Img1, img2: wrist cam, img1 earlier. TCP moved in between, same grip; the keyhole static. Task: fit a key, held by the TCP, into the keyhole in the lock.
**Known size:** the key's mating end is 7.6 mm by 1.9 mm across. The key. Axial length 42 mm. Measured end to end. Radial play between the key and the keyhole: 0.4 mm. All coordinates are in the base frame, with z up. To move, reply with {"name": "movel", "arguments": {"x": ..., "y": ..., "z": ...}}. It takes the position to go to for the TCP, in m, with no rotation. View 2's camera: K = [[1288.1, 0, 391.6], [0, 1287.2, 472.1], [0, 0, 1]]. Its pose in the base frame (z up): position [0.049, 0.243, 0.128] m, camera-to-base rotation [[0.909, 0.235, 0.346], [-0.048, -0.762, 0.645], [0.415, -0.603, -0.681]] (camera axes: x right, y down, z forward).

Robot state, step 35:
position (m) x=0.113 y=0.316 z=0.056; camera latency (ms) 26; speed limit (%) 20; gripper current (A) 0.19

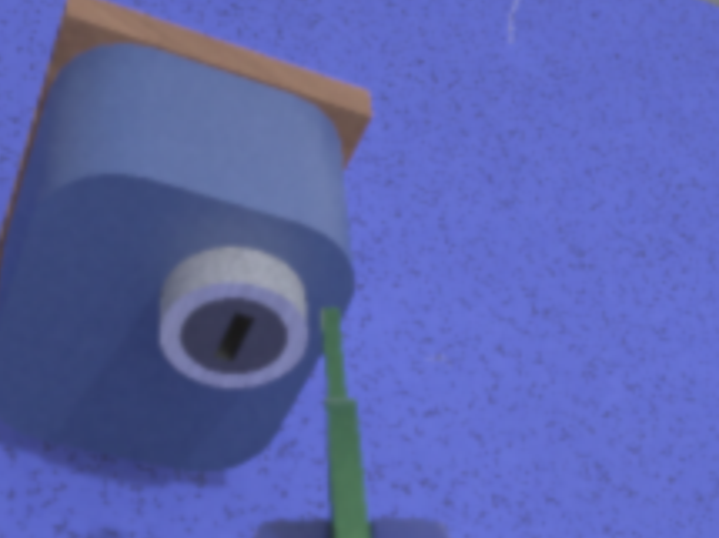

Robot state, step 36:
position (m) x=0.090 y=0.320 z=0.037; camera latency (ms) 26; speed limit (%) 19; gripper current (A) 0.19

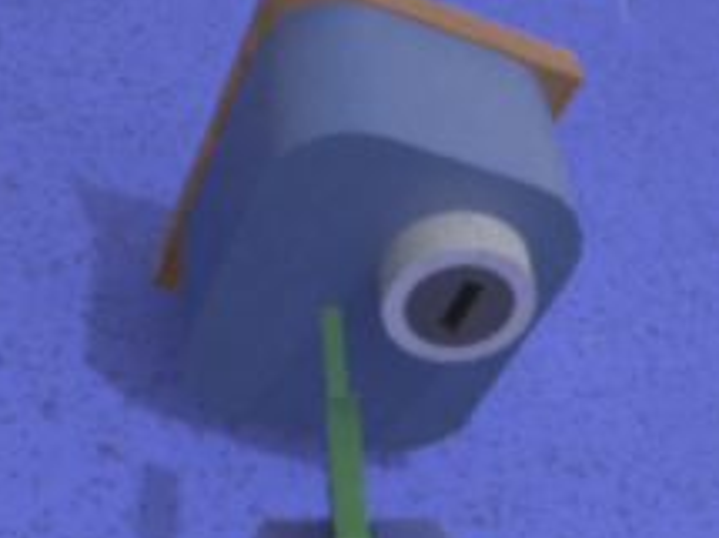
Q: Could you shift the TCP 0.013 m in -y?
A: {"name": "movel", "arguments": {"x": 0.090, "y": 0.307, "z": 0.037}}
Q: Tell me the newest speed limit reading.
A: 19%
